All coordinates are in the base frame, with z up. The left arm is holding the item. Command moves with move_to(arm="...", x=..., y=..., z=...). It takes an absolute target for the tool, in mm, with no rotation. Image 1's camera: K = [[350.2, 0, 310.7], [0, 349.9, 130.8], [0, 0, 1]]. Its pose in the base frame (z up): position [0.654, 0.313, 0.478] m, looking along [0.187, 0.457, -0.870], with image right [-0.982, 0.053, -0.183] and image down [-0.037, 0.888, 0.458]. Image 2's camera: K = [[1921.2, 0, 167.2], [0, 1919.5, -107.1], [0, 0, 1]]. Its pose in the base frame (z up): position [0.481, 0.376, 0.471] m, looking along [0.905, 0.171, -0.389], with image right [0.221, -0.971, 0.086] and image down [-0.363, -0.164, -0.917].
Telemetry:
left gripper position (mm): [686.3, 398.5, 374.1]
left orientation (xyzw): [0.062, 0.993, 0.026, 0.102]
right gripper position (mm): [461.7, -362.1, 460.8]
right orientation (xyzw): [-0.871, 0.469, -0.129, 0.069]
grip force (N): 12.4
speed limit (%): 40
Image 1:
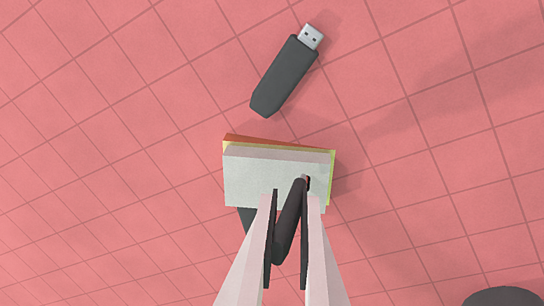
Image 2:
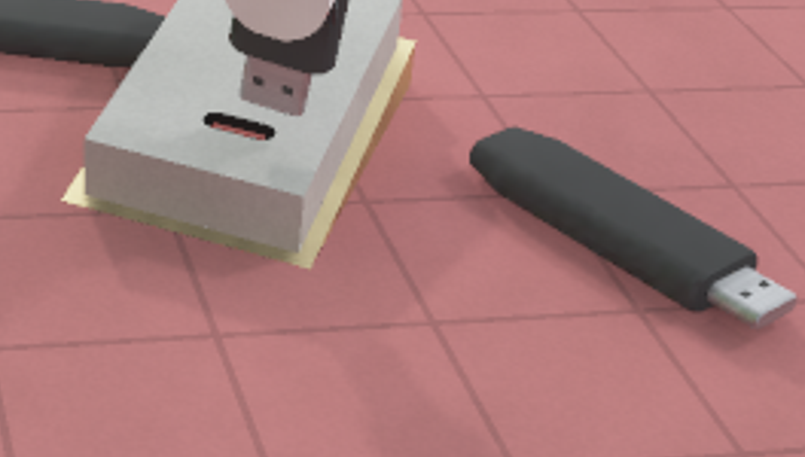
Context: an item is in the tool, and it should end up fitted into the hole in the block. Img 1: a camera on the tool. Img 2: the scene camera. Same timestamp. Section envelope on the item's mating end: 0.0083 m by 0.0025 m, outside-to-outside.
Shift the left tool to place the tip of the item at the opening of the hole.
move_to(arm="left", x=685.9, y=402.0, z=370.7)
